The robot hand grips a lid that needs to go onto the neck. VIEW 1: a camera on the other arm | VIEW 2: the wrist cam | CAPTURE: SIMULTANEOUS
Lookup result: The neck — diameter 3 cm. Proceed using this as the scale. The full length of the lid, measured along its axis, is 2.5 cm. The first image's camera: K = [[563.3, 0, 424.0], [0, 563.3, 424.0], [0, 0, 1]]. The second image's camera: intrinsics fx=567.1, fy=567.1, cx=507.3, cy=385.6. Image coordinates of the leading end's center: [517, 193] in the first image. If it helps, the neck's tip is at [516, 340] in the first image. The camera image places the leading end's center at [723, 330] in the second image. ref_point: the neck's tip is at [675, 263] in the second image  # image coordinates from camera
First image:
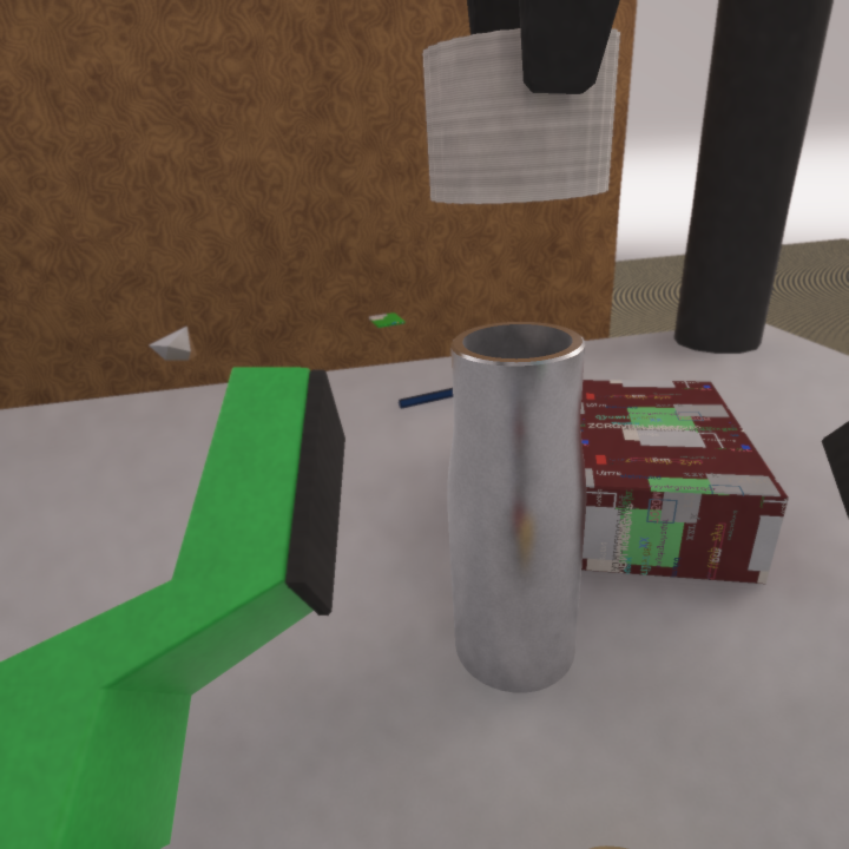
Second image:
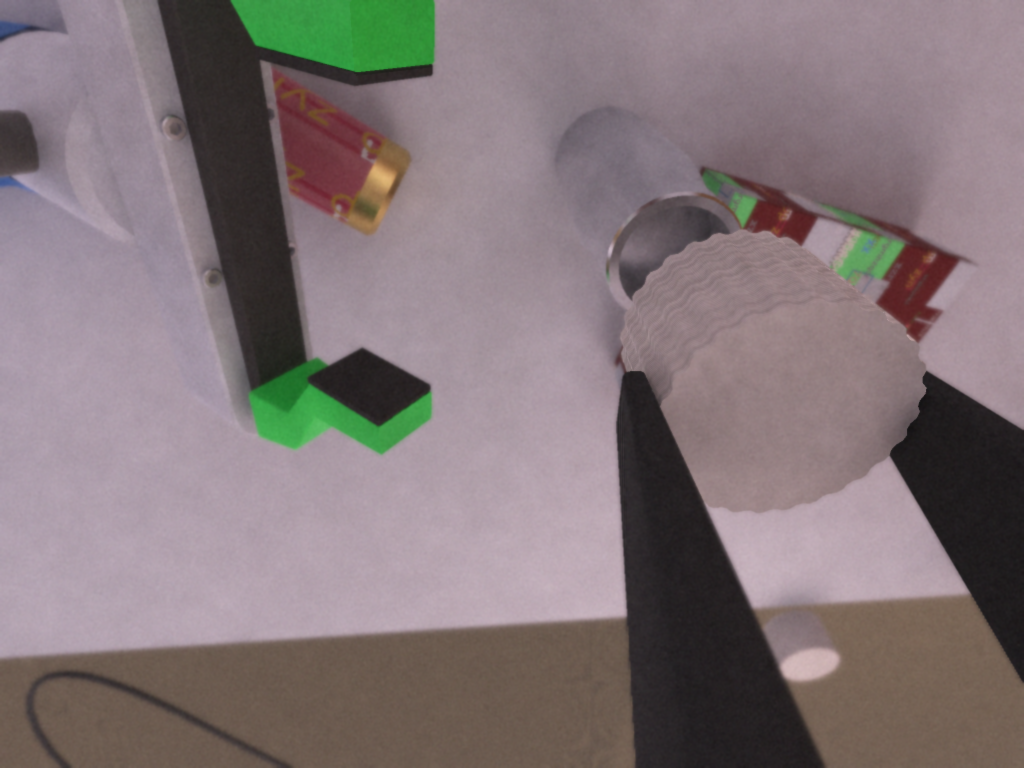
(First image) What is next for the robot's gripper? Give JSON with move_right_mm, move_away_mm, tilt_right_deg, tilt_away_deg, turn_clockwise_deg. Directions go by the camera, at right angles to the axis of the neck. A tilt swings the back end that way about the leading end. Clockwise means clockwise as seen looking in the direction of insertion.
{"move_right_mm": 0.2, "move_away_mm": 0.2, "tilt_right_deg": 0, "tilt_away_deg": 0, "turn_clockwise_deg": 0}
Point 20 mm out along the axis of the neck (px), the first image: [517, 248]
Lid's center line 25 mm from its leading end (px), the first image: [518, 46]
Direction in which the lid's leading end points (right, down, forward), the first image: [0.06, 0.89, 0.44]
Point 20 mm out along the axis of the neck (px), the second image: [704, 303]
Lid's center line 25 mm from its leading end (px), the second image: [785, 420]
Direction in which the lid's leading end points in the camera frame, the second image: [-0.02, -0.56, 0.83]
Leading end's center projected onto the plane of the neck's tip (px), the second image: [675, 262]
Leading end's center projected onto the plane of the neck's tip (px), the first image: [516, 340]
